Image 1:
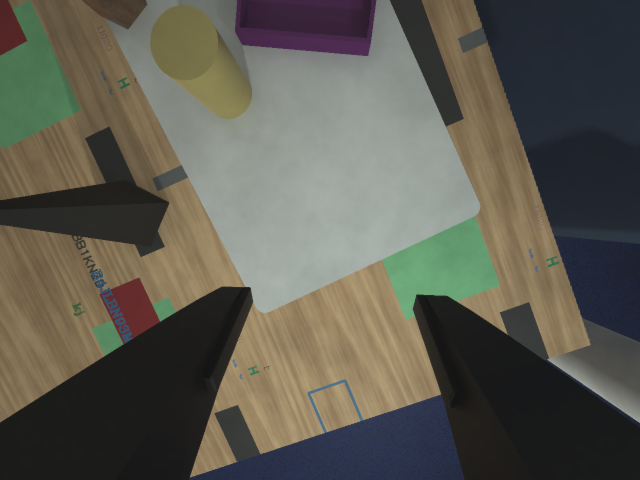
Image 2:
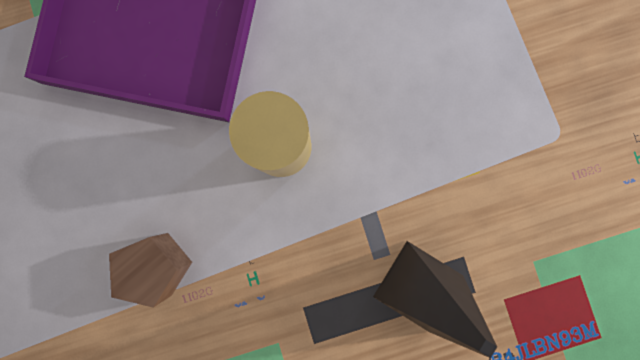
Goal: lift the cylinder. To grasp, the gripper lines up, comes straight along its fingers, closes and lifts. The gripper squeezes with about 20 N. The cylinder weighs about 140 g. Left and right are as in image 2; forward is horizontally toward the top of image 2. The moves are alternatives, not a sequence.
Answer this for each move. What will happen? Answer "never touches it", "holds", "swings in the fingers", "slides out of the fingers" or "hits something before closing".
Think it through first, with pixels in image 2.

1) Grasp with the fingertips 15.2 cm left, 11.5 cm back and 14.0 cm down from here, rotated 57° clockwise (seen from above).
Open fingertips: (250, 178) and (315, 146)
Their height above the table: 5.3 cm
Way in: clear.
The fingers overlap it by 2.1 cm from their tips.
They meet a corner or a slope.
That's too steep for friction to hold.
Answer: slides out of the fingers

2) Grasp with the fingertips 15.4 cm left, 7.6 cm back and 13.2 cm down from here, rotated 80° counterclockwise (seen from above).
Open fingertips: (245, 95) and (316, 116)
Their height above the table: 6.0 cm
Way in: clear.
The fingers overlap it by 1.7 cm from their tips.
They meet a corner or a slope.
That's too steep for friction to hold.
Answer: slides out of the fingers
